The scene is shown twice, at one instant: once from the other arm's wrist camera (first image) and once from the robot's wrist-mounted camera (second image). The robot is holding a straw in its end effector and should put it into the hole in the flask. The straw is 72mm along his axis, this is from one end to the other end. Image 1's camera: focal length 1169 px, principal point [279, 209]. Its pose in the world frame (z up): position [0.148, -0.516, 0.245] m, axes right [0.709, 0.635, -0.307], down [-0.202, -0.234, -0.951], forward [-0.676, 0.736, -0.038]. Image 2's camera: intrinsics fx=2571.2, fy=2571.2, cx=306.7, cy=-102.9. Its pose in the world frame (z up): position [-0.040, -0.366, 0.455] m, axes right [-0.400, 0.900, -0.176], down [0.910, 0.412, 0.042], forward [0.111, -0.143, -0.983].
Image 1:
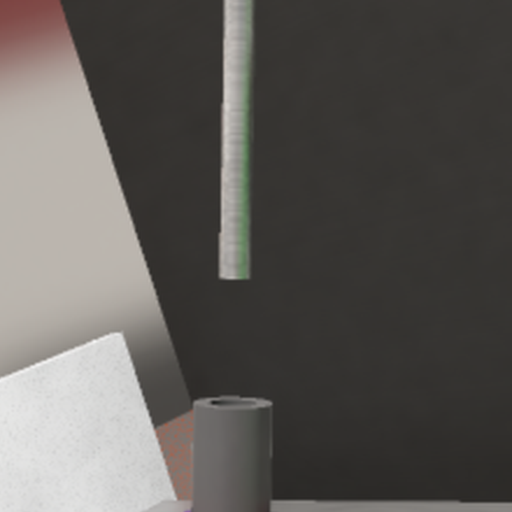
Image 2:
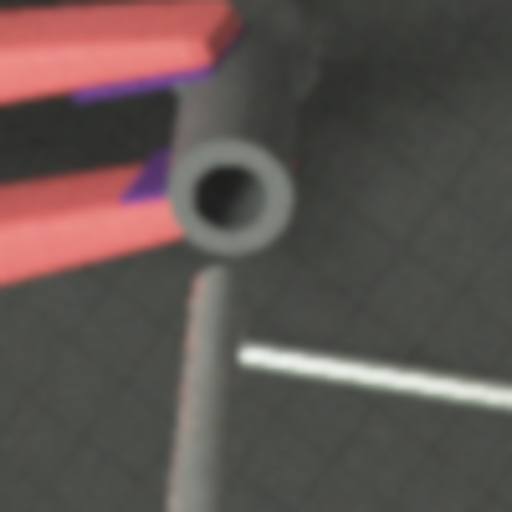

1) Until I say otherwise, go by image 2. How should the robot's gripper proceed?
It's lined up and straight, so slide it straight in.
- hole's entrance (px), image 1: [232, 402]
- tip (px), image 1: [235, 278]
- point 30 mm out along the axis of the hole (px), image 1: [236, 206]
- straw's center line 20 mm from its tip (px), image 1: [237, 147]
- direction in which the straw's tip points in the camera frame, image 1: [-0.02, 1.00, -0.02]
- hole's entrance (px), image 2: [229, 197]
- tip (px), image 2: [220, 290]
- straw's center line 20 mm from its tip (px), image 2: [209, 404]
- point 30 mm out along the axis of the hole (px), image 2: [214, 351]
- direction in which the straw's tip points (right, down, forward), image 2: [0.01, -0.33, 0.94]
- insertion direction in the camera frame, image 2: [0.01, -0.33, 0.94]
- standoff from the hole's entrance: 18.9 mm
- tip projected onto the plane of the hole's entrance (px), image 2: [229, 197]
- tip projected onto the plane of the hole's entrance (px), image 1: [232, 402]
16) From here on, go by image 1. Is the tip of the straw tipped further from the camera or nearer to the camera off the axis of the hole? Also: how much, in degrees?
0.0 deg
